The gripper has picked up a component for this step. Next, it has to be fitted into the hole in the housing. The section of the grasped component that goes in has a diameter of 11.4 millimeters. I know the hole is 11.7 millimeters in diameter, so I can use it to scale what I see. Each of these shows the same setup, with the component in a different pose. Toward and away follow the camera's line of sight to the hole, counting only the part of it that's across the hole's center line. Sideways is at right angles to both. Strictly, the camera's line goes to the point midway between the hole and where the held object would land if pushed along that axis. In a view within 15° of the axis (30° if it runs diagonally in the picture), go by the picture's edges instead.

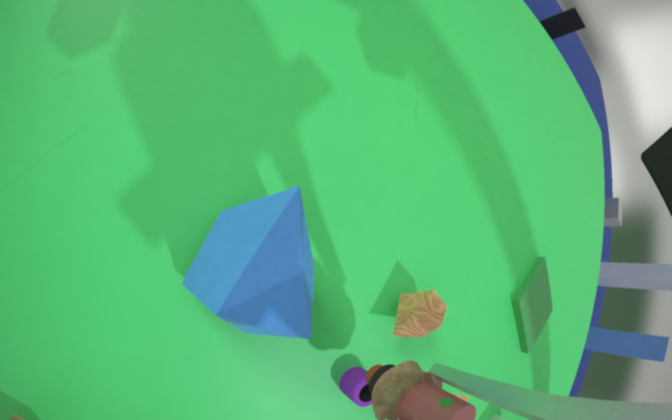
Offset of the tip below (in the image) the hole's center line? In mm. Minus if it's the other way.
-9
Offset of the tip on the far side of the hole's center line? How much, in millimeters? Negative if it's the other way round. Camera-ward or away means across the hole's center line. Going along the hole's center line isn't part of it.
-10
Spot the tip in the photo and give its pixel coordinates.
(375, 374)
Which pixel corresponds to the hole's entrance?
(368, 392)
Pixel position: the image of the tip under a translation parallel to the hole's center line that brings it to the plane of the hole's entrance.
(368, 370)
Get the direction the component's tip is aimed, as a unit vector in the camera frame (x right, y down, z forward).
[-0.47, 0.00, 0.88]
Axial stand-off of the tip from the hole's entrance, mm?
5 mm

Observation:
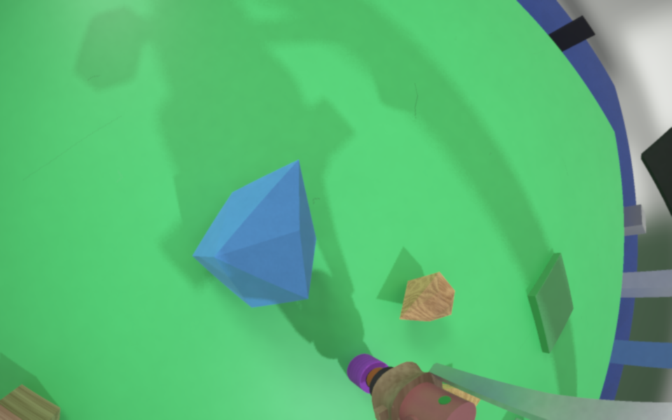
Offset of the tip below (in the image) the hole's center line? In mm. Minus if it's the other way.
0
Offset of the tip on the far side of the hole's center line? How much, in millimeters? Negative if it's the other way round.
-3
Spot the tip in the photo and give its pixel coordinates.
(376, 377)
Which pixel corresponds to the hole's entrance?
(376, 378)
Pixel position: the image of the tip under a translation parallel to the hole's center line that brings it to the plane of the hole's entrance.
(372, 375)
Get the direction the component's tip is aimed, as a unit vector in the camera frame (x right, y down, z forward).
[-0.45, 0.06, 0.89]
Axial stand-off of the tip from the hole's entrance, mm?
4 mm
